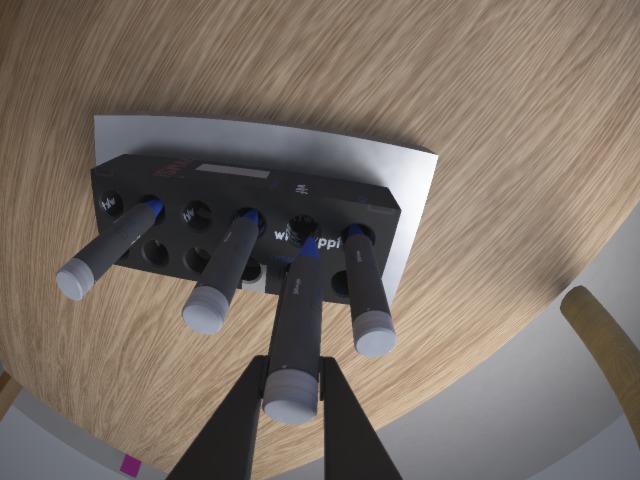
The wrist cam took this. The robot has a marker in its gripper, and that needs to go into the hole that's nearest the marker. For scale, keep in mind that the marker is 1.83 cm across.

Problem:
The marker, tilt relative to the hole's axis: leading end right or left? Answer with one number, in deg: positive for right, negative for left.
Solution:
1.3
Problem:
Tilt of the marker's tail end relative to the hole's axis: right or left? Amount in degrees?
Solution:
1.3° left
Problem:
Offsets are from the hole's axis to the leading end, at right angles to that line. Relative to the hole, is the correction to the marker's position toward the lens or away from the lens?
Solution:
Away from the lens
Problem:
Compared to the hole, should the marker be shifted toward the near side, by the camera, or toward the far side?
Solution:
Toward the far side, 1.3 mm.
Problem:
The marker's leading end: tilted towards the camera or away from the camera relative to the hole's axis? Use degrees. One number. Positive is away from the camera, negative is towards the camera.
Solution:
-1.0
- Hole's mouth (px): (302, 231)
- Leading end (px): (311, 233)
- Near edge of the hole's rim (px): (304, 216)
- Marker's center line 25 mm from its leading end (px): (309, 252)
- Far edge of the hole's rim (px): (300, 246)
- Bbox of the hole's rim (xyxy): [285, 216, 319, 246]
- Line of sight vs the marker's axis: 27.3°
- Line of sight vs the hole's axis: 26.3°
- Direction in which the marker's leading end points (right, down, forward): [0.04, -0.47, 0.88]
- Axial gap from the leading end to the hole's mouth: 2.9 mm
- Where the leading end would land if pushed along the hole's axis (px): (311, 231)
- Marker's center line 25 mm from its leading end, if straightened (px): (310, 252)
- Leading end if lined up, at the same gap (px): (302, 233)
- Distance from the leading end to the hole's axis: 6.3 mm
